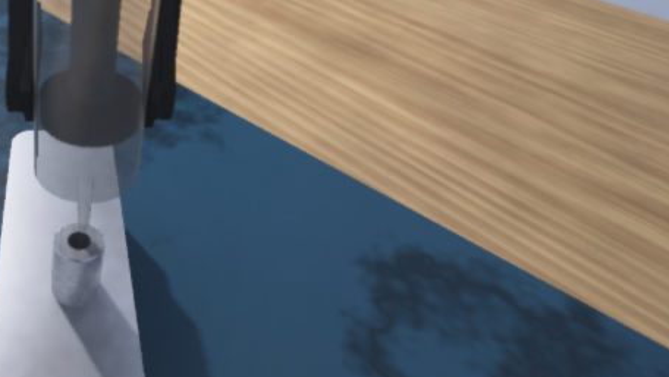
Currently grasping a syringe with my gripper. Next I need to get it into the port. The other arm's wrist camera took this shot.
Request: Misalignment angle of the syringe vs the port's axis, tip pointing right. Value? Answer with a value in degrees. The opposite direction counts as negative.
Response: 1
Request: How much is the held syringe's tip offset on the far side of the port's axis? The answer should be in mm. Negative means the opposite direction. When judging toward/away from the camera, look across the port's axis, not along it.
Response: 2.1
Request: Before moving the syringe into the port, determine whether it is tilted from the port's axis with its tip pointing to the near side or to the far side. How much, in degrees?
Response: 0°
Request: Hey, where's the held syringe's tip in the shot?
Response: (82, 227)
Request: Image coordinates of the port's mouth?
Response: (79, 240)
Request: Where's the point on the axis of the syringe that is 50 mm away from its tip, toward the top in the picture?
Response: (94, 32)
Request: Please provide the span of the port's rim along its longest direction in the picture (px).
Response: 24 px
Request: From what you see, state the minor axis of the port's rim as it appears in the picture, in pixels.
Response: 18 px
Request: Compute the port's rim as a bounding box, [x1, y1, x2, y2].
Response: [67, 232, 91, 249]
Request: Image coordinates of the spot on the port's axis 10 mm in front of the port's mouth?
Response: (81, 208)
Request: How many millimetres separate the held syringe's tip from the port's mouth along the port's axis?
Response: 2.3 mm
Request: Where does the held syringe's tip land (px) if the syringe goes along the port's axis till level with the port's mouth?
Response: (82, 234)
